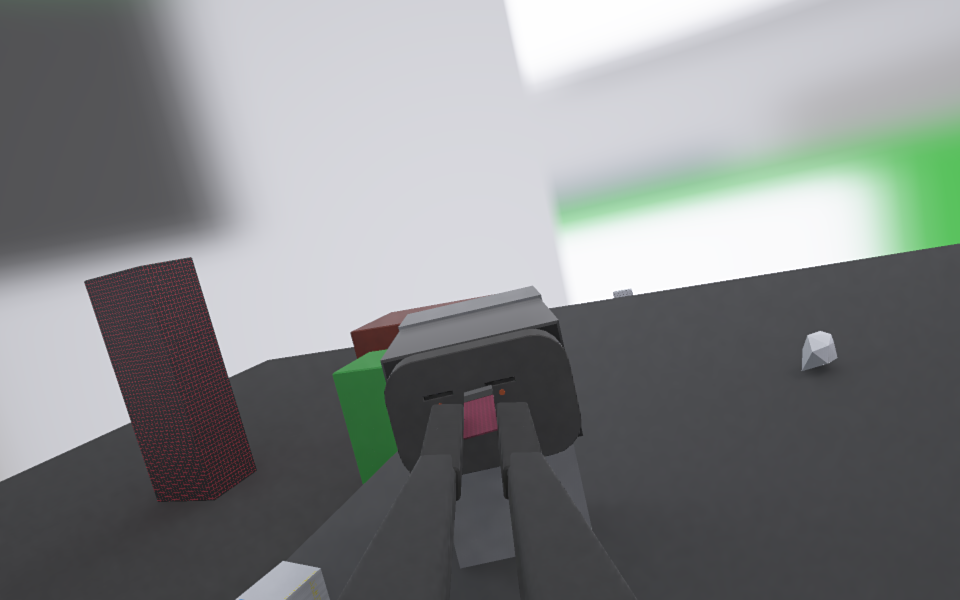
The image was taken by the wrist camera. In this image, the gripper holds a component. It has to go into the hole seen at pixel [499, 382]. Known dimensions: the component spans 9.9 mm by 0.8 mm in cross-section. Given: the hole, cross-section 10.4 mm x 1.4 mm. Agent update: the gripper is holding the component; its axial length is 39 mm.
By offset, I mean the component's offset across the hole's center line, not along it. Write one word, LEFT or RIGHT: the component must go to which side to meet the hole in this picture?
RIGHT
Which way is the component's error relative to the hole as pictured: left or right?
Left
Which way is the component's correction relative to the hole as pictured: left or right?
Right
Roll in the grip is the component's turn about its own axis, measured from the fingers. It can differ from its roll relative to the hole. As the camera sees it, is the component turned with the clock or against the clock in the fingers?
against
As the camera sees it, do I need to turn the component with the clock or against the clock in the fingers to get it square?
with
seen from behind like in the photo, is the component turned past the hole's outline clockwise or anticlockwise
anticlockwise
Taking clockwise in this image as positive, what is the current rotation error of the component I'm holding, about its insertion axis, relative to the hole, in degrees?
-3.2°
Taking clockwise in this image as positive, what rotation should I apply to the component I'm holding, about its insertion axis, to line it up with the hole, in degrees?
+3.2°
